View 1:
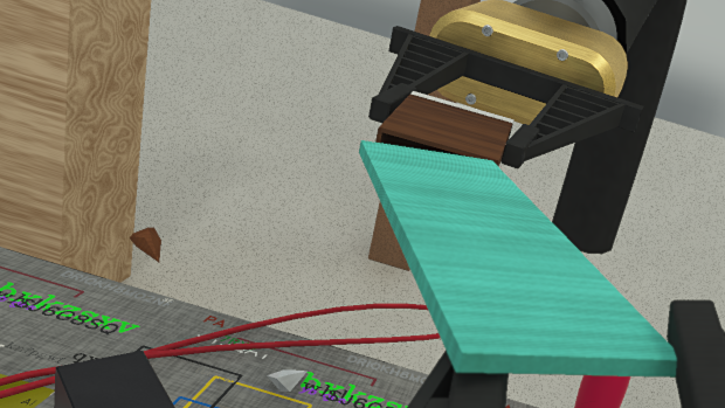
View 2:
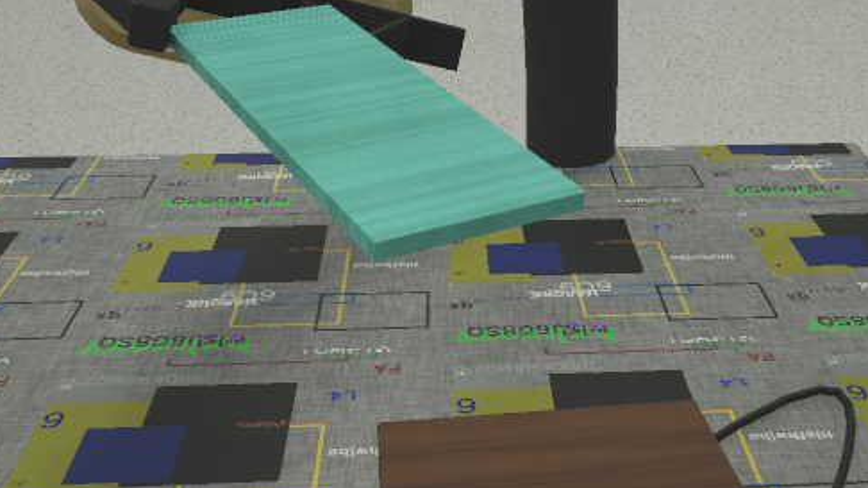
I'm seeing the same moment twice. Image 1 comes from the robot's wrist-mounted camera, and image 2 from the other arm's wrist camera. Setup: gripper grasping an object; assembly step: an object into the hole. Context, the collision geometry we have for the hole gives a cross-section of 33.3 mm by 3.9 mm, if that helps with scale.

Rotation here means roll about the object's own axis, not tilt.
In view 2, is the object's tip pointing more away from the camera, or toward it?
toward

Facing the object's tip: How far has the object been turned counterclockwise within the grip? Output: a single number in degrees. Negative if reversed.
16

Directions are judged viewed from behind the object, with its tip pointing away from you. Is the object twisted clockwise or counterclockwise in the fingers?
clockwise

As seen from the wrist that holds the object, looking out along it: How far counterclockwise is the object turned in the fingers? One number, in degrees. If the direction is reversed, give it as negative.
-16

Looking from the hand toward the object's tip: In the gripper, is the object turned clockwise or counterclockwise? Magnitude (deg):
clockwise, 16°
